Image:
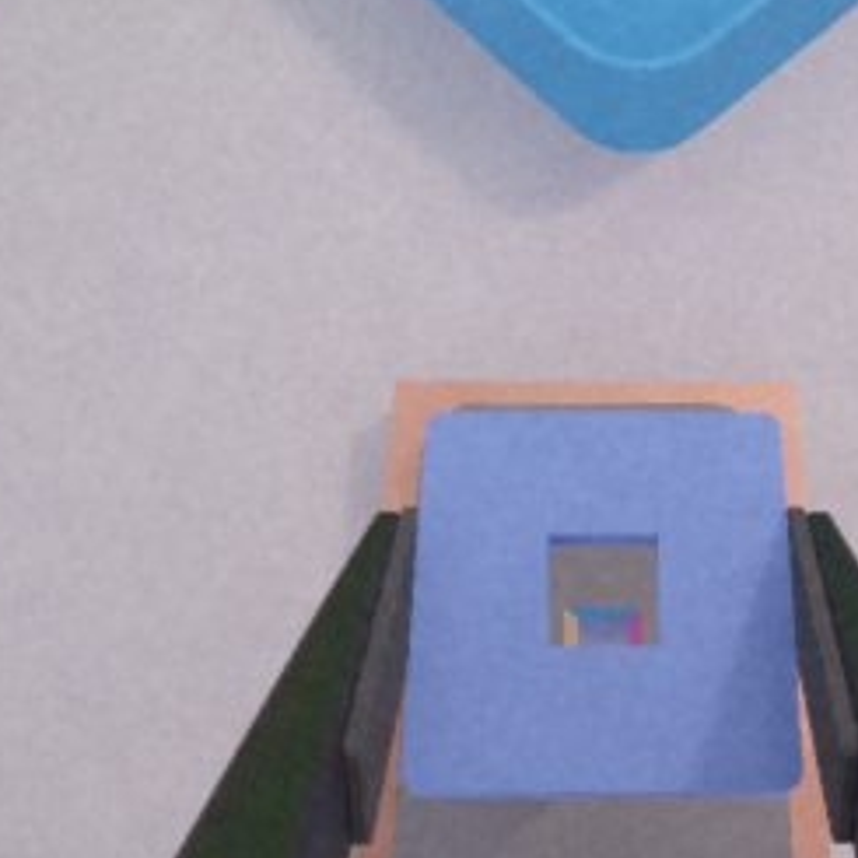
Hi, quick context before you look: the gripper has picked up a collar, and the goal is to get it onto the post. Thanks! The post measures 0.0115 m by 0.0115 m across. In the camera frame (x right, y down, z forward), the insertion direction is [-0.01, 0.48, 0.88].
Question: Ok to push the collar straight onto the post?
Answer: Yes. It's lined up and straight, so push it straight on.
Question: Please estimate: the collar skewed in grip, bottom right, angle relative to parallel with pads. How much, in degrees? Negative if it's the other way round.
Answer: 0
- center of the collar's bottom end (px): (603, 600)
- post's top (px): (602, 644)
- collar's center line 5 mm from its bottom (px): (603, 591)
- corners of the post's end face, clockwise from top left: (577, 618), (628, 618), (628, 671), (576, 671)
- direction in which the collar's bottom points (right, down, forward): [-0.01, 0.47, 0.88]
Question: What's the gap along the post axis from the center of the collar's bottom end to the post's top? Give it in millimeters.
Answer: Unclear from nearly end-on: roughly 9 to 30 mm. A side view would settle it.
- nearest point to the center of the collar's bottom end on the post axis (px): (602, 599)
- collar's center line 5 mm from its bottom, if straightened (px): (603, 591)
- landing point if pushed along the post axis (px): (602, 645)
